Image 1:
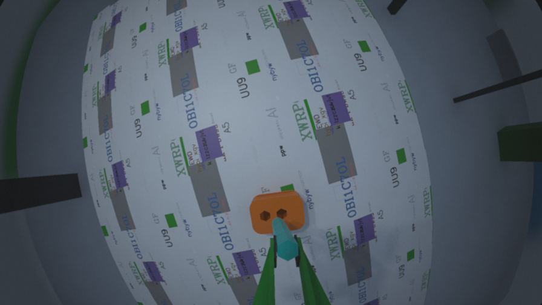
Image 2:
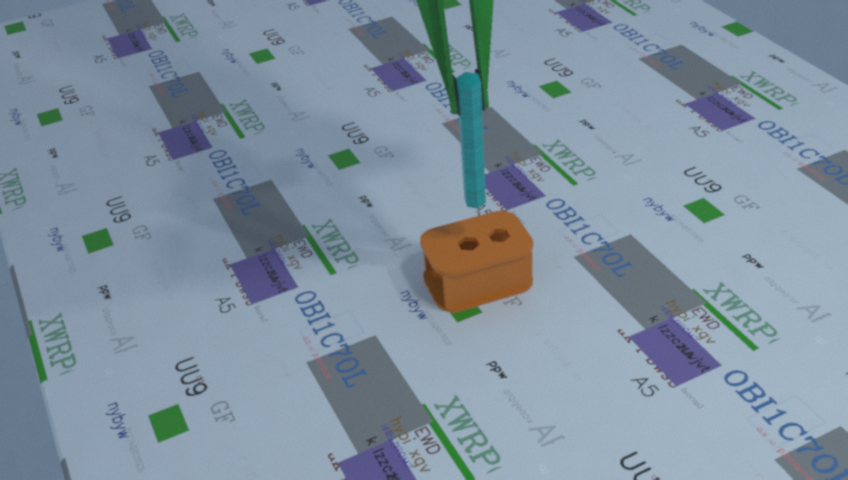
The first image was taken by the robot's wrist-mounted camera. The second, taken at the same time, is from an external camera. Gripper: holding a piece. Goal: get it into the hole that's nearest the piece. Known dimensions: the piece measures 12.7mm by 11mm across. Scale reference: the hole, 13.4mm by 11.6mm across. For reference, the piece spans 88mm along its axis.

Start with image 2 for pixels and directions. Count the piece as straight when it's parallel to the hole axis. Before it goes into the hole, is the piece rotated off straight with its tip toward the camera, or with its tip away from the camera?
It's rotated with its tip away from the camera.
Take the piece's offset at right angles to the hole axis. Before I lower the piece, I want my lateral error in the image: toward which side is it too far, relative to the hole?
The right.
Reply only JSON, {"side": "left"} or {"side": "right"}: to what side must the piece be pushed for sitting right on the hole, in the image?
{"side": "left"}
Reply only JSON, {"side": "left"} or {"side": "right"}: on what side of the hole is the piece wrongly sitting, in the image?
{"side": "right"}
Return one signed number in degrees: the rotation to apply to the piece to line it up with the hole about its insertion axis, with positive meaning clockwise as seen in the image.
-8
